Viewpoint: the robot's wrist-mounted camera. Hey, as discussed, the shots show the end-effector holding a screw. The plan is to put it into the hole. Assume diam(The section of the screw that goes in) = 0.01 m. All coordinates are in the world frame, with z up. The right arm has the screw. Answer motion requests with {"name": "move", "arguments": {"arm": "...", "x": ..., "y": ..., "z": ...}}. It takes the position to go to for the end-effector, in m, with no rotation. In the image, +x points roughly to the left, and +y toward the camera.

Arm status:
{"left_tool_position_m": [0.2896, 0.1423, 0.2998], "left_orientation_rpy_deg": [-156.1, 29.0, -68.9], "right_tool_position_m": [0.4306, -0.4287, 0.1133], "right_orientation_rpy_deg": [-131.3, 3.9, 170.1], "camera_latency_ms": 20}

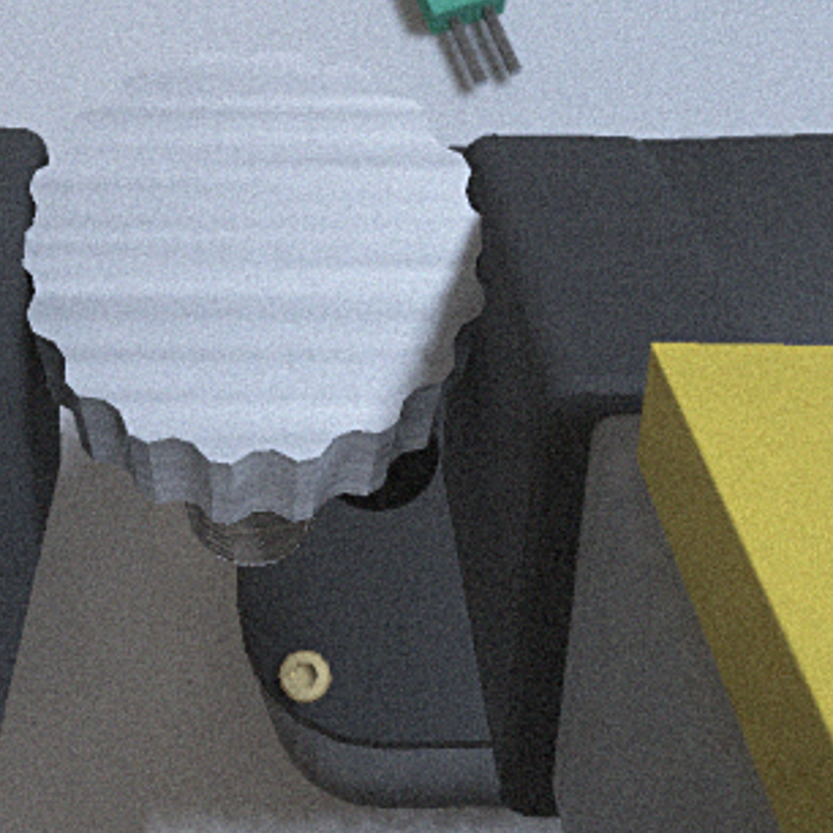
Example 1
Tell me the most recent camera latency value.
20 ms
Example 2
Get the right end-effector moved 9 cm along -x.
{"name": "move", "arguments": {"arm": "right", "x": 0.3406, "y": -0.4287, "z": 0.1133}}
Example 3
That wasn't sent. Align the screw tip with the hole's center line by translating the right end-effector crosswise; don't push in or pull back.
{"name": "move", "arguments": {"arm": "right", "x": 0.4199, "y": -0.4359, "z": 0.1133}}
